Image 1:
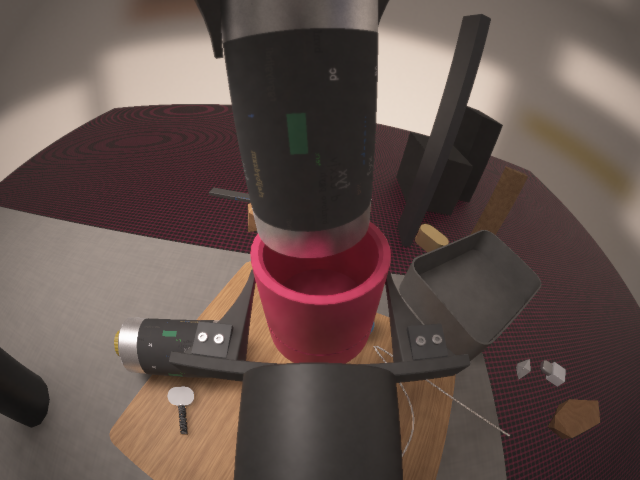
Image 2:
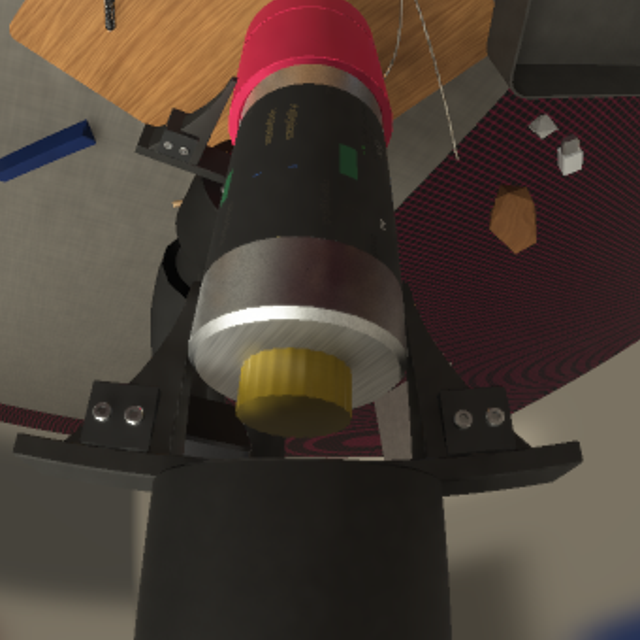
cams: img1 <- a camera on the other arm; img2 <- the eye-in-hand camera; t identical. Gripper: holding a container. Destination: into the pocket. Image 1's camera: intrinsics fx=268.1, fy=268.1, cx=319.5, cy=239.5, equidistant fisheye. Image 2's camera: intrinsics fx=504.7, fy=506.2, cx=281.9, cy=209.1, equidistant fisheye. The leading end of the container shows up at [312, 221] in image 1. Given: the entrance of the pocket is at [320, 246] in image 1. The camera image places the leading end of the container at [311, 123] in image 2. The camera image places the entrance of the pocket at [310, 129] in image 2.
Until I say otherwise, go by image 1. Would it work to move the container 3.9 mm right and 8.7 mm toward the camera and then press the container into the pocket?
Not yet. Tilt the container's rear end 2.7° right, pivoting on its leading end. Then make that move, and slide it straight in.

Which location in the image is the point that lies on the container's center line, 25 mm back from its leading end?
[309, 177]

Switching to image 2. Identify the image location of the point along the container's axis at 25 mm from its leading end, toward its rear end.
[309, 162]

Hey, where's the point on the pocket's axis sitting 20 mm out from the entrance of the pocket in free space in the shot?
[311, 159]

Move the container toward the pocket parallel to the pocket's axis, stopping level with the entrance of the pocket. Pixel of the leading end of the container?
[311, 111]

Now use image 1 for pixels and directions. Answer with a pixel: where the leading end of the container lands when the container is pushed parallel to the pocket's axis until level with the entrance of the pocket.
[313, 234]

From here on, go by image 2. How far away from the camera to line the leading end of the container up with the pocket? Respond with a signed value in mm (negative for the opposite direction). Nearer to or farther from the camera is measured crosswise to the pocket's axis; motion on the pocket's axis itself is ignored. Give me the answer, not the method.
+9.5

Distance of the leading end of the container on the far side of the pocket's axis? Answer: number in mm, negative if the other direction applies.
-9.5
